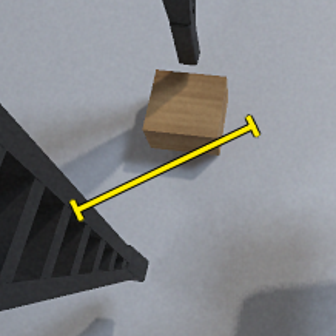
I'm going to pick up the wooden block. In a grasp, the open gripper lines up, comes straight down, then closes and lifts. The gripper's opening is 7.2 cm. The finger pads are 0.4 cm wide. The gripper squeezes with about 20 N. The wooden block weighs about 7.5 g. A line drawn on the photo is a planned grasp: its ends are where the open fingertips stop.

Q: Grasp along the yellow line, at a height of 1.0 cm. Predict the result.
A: A finger catches its edge, and pushes it aside.
